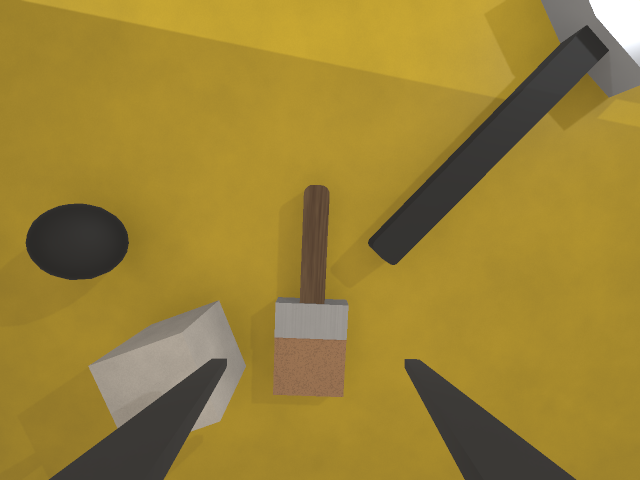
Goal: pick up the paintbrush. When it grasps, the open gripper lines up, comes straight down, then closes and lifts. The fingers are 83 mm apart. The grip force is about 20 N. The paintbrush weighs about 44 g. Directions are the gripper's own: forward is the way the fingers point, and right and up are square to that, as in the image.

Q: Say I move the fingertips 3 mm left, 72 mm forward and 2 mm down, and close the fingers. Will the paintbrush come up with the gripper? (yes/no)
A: yes

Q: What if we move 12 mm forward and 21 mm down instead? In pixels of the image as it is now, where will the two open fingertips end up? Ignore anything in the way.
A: [234, 388] and [394, 388]
